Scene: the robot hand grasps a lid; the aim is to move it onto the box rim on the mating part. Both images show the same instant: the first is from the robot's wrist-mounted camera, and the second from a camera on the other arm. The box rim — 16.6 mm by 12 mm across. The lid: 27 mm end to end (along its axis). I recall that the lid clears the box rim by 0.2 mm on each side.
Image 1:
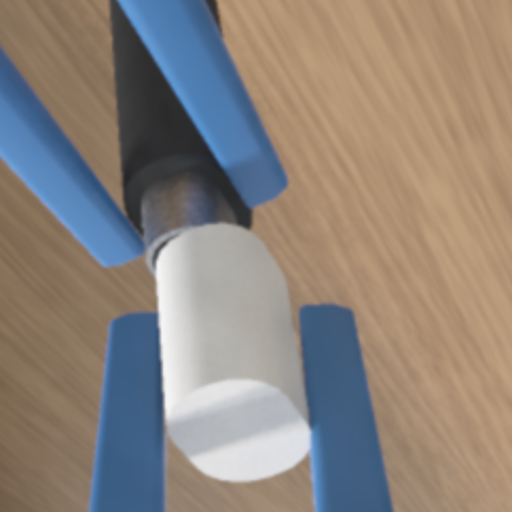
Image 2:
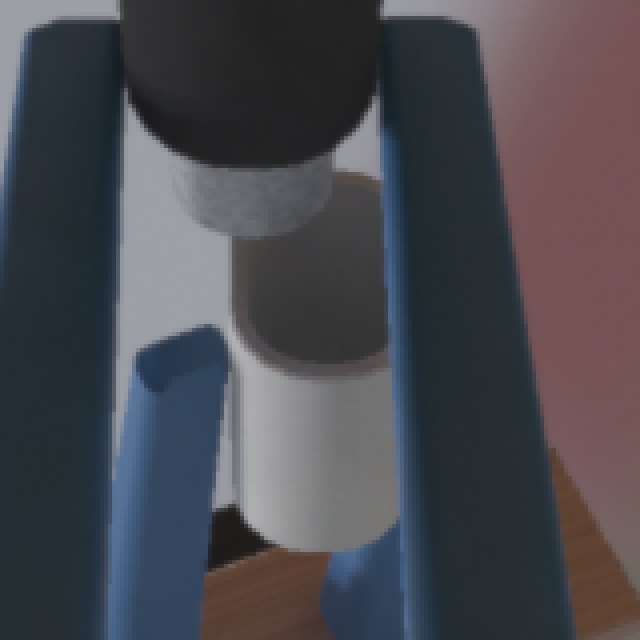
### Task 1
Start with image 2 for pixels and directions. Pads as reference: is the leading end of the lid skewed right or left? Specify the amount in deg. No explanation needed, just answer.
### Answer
left, 3°
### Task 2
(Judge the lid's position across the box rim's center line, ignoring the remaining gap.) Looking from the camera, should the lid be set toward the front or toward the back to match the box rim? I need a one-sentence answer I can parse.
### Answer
It should be set toward the back.
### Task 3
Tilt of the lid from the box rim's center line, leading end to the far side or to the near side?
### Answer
far side
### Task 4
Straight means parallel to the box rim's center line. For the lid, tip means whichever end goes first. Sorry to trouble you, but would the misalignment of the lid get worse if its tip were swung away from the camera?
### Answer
Yes
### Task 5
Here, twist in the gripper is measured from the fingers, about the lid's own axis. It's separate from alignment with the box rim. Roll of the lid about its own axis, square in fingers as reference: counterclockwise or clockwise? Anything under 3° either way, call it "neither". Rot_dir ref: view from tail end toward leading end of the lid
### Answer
counterclockwise
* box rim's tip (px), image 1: (196, 268)
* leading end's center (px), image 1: (221, 277)
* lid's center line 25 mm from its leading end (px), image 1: (238, 419)
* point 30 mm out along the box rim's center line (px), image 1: (215, 433)
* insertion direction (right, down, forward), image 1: [-0.10, -0.80, 0.59]
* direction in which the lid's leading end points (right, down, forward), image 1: [-0.08, -0.78, 0.62]
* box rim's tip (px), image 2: (252, 143)
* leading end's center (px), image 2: (327, 269)
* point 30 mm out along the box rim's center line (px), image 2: (253, 348)
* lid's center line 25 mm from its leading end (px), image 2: (321, 436)
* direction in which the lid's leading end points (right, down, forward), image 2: [0.00, -0.62, -0.79]
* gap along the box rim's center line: 9 mm
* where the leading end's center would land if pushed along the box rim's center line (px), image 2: (330, 201)
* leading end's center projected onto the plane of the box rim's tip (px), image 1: (215, 230)
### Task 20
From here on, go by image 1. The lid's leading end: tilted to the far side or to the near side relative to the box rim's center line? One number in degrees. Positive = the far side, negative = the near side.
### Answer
2
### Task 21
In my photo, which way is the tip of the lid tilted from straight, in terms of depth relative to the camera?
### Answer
Away from the camera
